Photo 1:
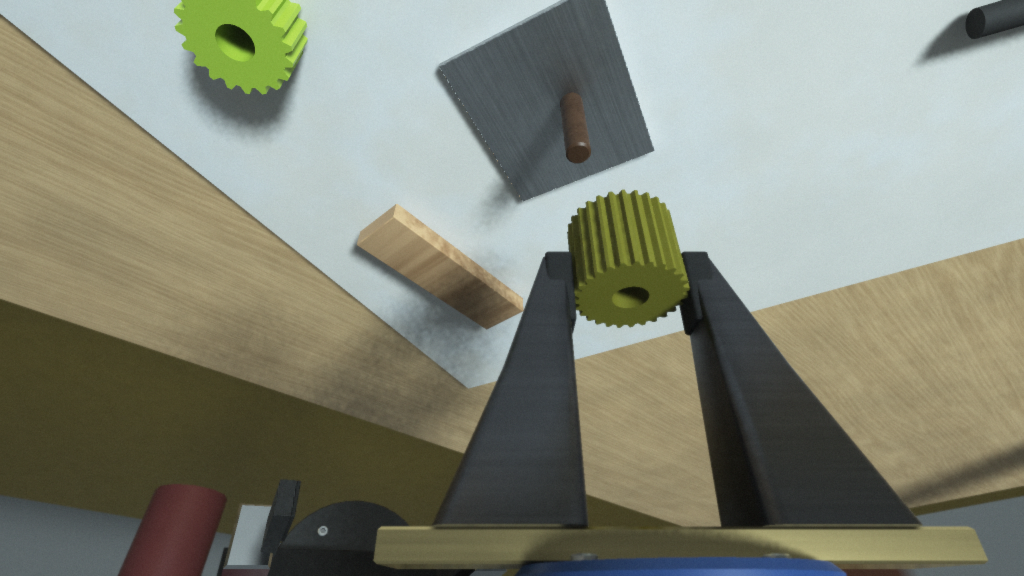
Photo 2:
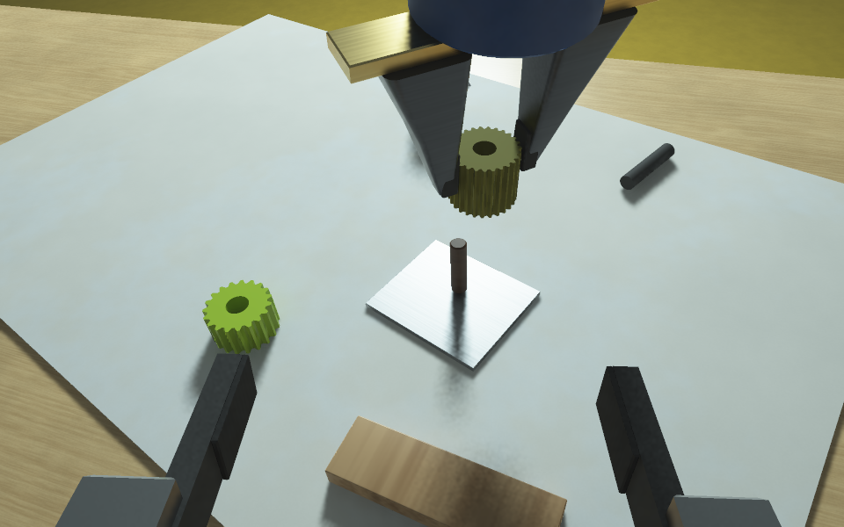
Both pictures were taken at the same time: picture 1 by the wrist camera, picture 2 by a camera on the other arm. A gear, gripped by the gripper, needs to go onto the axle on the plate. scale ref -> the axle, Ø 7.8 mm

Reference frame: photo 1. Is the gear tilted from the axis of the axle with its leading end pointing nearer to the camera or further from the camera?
Nearer
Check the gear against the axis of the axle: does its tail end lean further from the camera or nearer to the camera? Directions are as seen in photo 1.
Further
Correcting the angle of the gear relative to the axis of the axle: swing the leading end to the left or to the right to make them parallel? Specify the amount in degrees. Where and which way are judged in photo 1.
0.8 degrees left
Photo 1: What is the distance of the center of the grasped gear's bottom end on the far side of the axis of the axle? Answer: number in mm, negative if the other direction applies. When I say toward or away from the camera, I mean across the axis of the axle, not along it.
7
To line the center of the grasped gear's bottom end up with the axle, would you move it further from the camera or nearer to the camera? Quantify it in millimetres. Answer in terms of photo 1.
7 mm nearer
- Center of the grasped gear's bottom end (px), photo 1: (618, 227)
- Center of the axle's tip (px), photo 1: (578, 154)
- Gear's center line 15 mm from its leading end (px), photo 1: (625, 269)
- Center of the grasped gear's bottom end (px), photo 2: (482, 194)
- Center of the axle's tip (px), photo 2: (458, 242)
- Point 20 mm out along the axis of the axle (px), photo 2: (457, 208)
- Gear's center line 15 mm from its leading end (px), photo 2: (483, 166)
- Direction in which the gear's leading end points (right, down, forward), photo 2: [0.04, 0.67, 0.74]
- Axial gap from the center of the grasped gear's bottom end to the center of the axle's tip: 28 mm
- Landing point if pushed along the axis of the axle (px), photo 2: (481, 242)
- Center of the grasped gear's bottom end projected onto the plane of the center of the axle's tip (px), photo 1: (606, 167)
